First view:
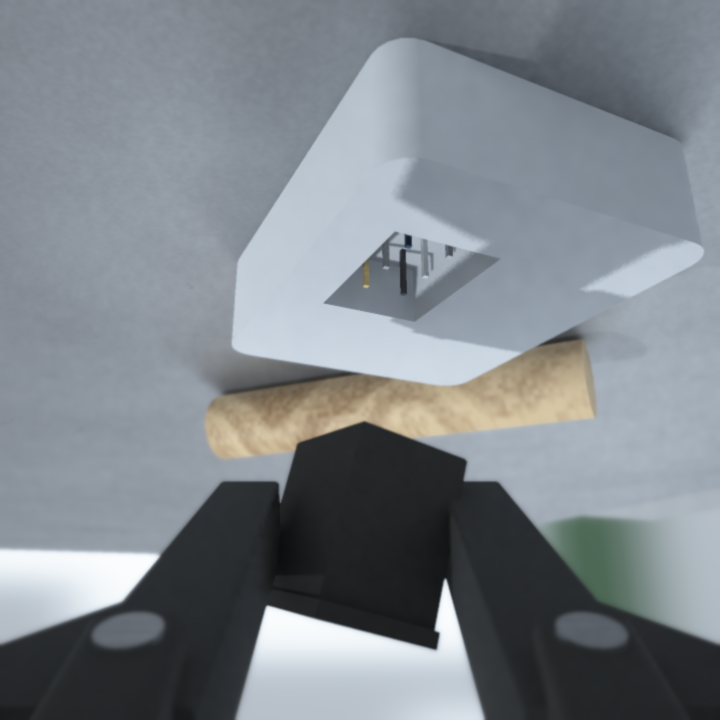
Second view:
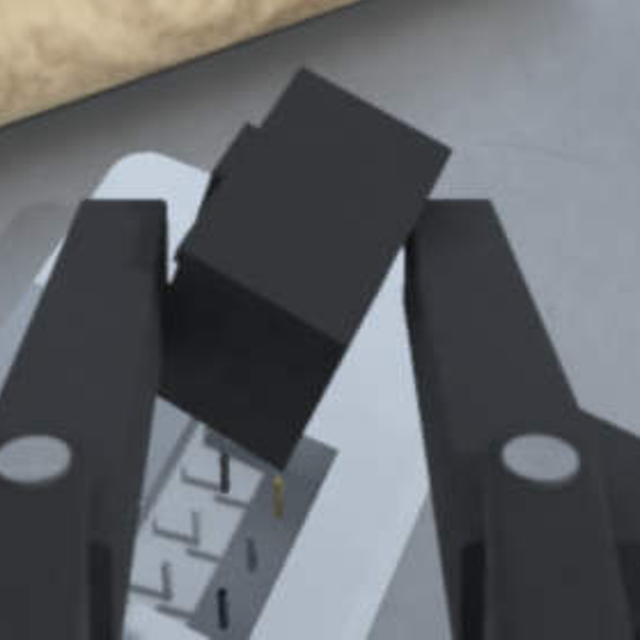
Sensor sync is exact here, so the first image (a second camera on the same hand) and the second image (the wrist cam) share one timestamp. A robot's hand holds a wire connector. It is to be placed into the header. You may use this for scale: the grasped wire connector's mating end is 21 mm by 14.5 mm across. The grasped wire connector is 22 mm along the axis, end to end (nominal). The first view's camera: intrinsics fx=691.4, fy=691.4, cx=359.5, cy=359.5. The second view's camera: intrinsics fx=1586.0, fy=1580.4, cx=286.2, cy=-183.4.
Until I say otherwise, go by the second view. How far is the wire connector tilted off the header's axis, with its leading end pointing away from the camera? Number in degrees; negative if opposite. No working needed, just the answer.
1
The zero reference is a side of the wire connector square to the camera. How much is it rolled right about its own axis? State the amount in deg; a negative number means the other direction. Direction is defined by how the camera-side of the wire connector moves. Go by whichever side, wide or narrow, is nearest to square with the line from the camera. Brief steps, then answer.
Across its leading end, its midline runs from [193, 296] to [333, 378]
Square to the camera, that would run from [189, 302] to [336, 371]
So it's rolled about 6° left
Final answer: -6
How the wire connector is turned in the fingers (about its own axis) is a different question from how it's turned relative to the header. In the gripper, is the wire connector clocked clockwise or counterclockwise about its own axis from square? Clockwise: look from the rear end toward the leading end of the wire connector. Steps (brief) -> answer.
Across its leading end, its midline runs from [193, 296] to [333, 378]
Square in the fingers, that would run from [183, 326] to [340, 347]
So it's rolled about 26° clockwise
Final answer: clockwise
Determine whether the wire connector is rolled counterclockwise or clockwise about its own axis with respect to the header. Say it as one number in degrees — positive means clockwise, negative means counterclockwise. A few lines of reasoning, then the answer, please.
Across its leading end, its midline runs from [193, 296] to [333, 378]
Matched to the header, that would run from [192, 296] to [333, 377]
So it's rolled about 1° clockwise
Final answer: 1
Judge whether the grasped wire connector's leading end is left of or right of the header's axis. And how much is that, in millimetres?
right, 4.3 mm
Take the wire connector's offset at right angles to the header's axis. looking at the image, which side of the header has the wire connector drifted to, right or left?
right
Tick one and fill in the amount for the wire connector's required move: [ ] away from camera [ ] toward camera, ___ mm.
Toward camera, 5.8 mm
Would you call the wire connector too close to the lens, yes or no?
No
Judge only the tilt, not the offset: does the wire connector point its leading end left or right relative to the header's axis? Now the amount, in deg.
left, 14 degrees
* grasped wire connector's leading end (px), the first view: [376, 449]
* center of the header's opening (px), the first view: [406, 282]
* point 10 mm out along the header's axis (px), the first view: [408, 352]
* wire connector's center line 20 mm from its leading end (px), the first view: [338, 608]
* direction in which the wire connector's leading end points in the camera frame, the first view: [0.24, -0.91, 0.35]
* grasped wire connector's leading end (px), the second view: [262, 336]
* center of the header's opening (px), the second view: [222, 514]
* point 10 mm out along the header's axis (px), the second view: [219, 462]
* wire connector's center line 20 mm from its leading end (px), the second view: [317, 208]
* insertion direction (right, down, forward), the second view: [0.00, 0.76, 0.65]
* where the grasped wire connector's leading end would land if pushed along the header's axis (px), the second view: [264, 454]
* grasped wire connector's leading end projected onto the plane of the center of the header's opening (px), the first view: [375, 302]
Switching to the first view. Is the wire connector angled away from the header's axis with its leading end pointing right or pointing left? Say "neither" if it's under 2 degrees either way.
right
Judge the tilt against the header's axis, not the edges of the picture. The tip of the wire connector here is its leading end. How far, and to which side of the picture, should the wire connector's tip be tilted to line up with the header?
14° to the left
